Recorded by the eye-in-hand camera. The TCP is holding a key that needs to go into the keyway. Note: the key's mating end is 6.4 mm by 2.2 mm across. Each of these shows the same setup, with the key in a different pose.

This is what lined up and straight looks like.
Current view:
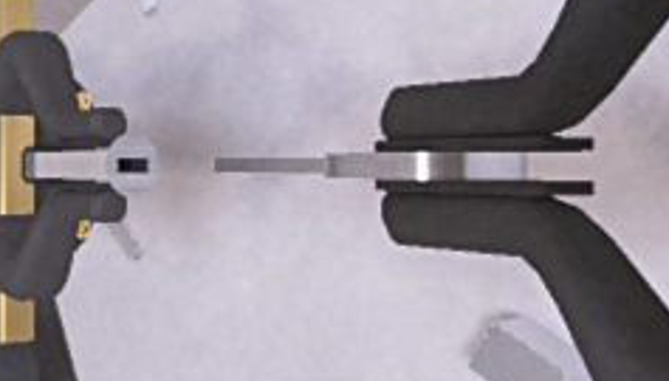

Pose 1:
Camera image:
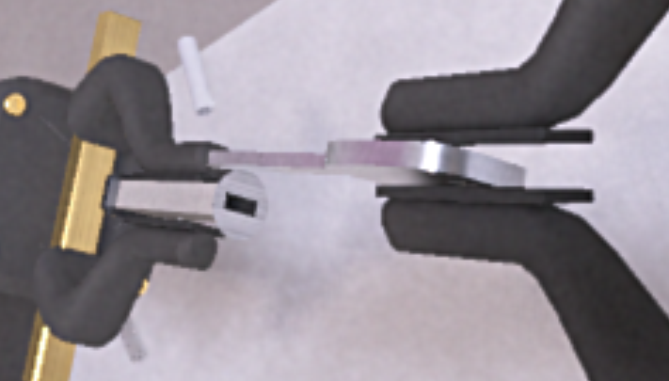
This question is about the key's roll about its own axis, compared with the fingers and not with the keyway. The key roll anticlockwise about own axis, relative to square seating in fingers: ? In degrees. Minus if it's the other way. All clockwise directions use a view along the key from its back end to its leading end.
-12

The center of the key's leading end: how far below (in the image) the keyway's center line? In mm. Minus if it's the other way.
-7.5

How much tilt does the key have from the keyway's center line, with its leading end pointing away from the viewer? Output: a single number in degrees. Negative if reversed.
-2

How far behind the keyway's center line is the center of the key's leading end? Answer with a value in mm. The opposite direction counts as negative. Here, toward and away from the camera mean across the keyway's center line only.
-8.8
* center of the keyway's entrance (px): (240, 205)
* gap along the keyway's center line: 3.0 mm

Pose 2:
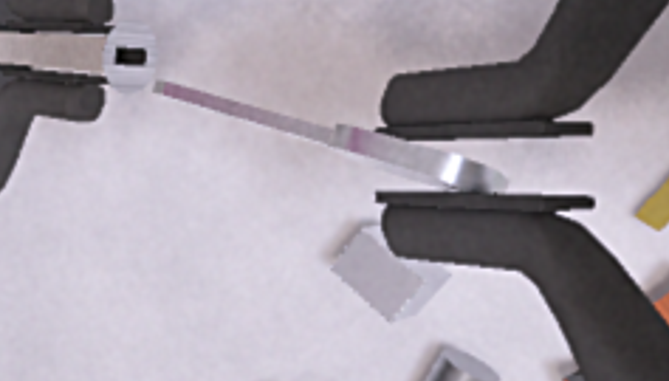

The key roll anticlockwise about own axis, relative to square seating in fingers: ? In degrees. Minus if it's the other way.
-9

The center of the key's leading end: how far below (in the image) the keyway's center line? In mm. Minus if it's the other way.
4.5

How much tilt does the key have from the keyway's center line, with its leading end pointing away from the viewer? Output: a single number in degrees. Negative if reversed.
-13

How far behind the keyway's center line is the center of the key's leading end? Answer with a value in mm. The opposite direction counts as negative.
0.2
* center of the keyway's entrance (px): (130, 56)
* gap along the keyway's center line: 6.2 mm

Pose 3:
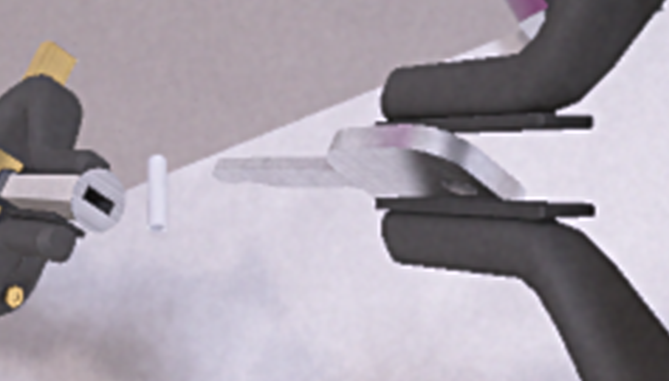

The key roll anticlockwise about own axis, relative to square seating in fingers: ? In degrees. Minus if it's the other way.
-29

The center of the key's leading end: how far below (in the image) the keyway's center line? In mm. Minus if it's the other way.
-5.9

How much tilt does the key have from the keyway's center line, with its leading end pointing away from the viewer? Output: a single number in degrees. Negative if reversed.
1

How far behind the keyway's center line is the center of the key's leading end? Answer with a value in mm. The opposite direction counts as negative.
6.4
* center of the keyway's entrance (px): (98, 200)
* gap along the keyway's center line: 26.2 mm
